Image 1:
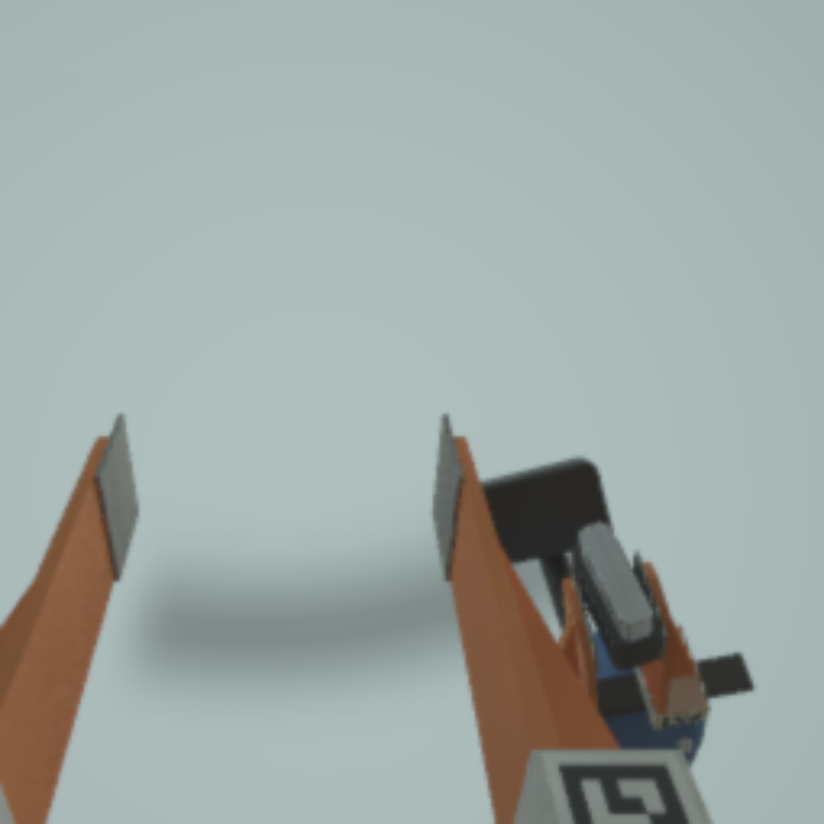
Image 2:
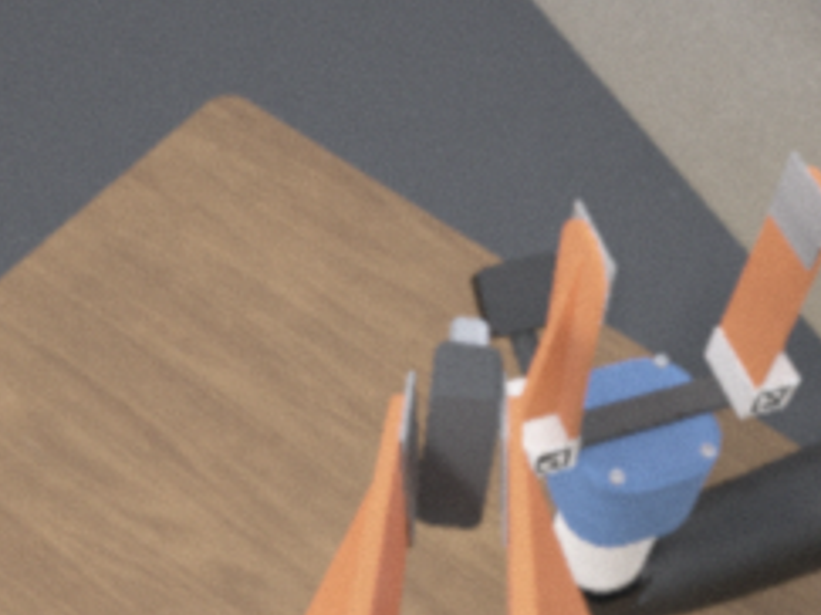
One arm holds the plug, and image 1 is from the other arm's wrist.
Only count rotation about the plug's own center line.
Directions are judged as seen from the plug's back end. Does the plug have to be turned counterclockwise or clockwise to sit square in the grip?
Counterclockwise
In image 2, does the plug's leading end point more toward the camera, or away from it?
Away
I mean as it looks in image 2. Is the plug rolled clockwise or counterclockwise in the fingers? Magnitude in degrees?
Clockwise, 8°
